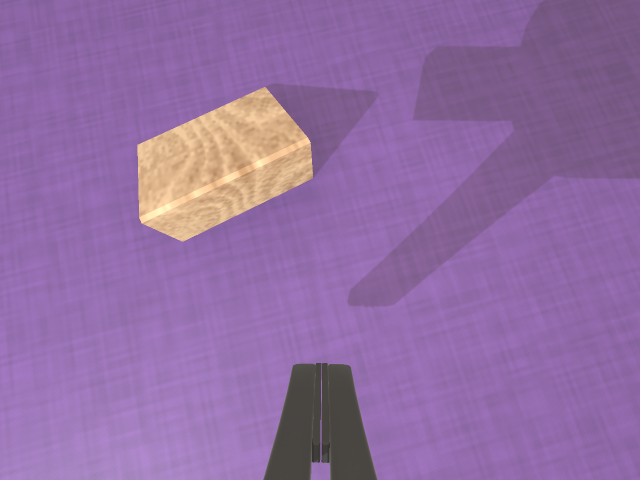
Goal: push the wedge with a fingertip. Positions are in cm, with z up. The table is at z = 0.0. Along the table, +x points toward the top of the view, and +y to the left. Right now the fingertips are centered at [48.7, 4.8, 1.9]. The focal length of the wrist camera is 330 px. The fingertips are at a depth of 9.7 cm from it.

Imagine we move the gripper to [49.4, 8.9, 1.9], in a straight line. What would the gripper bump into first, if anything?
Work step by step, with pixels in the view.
Path of the gripper's tip: [321, 369] to [185, 343]
Height above the table: 1.9 cm to 1.9 cm
Nothing is in the way.
Answer: Nothing
